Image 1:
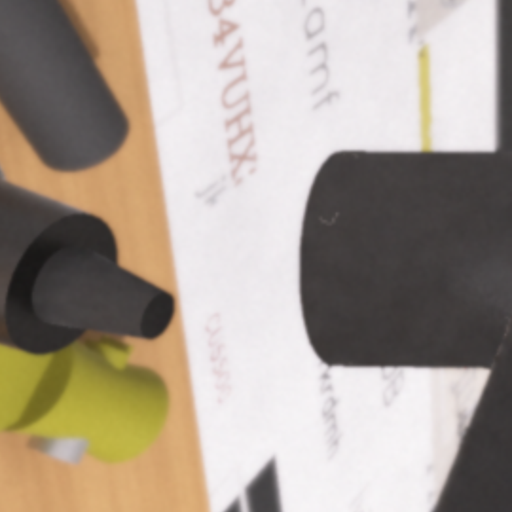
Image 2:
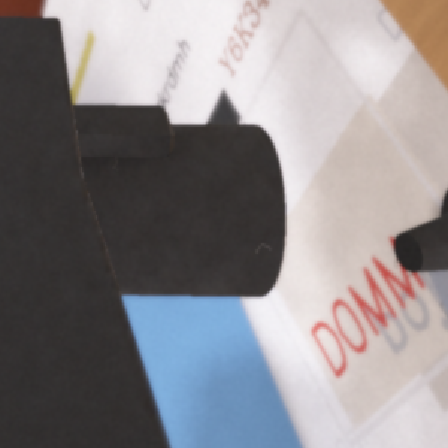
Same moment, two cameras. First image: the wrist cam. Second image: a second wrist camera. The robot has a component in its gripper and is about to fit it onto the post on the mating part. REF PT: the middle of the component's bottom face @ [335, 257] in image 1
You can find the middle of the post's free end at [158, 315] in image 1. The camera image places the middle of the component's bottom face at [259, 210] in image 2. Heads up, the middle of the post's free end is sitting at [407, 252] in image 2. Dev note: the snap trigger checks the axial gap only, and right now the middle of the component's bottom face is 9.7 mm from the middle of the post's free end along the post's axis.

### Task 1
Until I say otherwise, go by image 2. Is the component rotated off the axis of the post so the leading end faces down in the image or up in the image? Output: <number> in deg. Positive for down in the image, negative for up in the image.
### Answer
14

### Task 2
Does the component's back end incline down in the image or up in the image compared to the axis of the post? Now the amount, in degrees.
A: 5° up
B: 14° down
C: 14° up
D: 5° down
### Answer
C

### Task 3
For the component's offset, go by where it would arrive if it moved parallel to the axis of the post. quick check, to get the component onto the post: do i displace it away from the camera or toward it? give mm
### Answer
toward the camera, 6.0 mm

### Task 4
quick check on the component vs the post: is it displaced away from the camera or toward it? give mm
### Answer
away from the camera, 6.0 mm

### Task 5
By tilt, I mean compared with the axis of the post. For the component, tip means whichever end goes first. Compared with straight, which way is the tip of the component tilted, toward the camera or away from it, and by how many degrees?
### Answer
Toward the camera, 13°

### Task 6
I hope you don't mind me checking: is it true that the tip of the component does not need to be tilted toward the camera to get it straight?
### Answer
Yes
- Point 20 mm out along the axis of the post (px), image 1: [392, 395]
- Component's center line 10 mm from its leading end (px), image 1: [462, 258]
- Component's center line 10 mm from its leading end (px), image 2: [156, 209]
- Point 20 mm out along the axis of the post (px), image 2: [214, 299]
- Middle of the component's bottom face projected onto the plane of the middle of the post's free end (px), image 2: [345, 191]
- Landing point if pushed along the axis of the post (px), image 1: [229, 224]

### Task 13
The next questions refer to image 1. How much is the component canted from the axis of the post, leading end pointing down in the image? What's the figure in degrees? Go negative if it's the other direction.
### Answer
17
